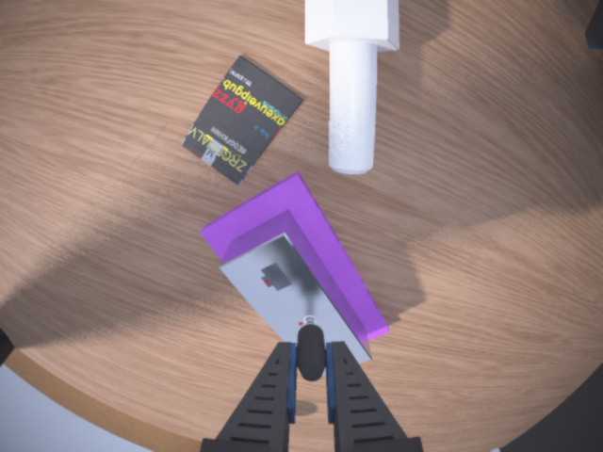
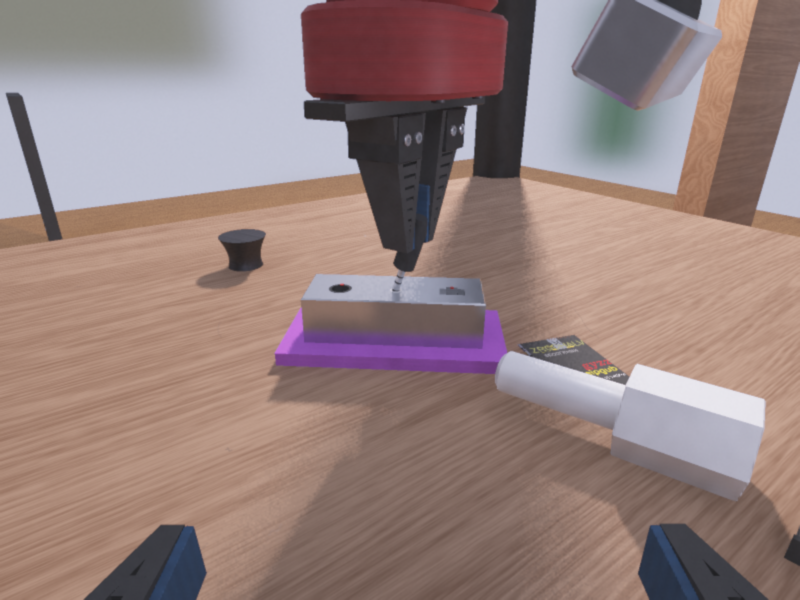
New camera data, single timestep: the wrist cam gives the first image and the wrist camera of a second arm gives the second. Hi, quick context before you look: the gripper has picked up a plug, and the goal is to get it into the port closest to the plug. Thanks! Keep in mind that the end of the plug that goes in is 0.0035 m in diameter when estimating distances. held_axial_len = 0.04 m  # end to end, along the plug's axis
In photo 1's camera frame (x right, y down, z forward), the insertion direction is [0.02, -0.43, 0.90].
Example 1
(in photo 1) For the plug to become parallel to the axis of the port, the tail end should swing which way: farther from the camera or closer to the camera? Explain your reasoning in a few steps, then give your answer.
If it were straight, the plug would be seen about 45° from end-on
It's seen about 25° from end-on
Its tail end leans 45 - 25 = 20° closer to the camera, so its tip points farther from the camera
Answer: Farther
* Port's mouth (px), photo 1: (310, 319)
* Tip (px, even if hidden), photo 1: (310, 320)
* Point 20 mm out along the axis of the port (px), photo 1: (310, 354)
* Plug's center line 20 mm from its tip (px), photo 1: (310, 342)
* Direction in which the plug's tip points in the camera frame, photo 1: [0.01, -0.11, 0.99]
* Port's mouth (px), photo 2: (395, 290)
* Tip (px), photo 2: (395, 289)
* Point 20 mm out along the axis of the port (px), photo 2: (395, 251)
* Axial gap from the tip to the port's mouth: 0.6 mm
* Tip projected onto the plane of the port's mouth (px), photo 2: (395, 290)
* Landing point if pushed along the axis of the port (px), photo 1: (310, 319)
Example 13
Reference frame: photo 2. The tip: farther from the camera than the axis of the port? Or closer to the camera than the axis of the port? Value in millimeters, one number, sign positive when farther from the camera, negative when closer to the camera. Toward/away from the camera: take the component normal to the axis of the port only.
0.0
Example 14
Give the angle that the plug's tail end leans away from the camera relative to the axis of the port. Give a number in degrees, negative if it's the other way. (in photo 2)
-12
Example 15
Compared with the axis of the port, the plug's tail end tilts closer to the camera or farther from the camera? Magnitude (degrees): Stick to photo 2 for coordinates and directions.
12 degrees closer
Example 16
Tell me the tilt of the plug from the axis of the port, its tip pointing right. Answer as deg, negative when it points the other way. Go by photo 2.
-16
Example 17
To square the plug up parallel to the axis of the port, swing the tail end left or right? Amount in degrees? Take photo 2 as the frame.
16 degrees left
